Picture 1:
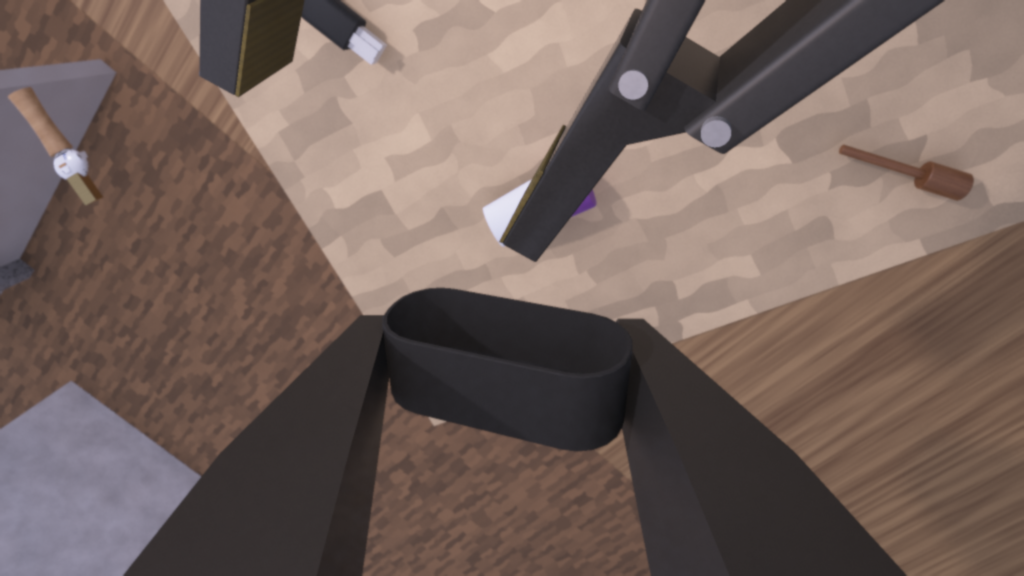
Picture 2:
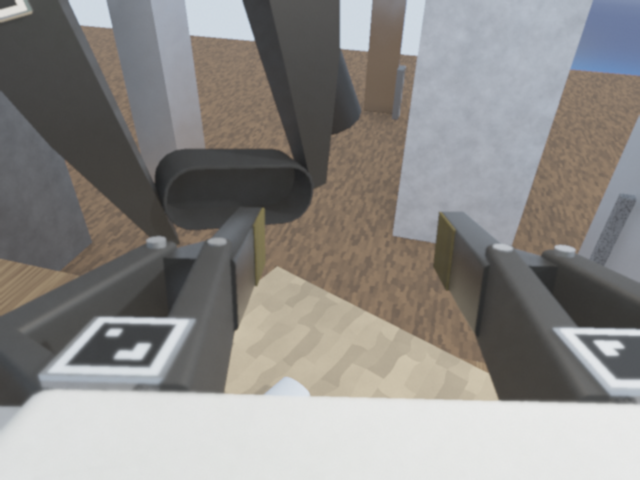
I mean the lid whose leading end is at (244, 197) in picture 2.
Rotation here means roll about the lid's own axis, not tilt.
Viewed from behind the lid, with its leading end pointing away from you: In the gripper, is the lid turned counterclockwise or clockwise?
Counterclockwise

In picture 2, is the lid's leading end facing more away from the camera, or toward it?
Toward

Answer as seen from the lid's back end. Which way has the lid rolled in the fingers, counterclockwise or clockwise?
Counterclockwise

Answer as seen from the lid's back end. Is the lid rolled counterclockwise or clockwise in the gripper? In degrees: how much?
Counterclockwise, 22 degrees

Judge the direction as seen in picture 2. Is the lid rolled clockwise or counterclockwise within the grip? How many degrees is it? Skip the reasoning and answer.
Clockwise, 22 degrees
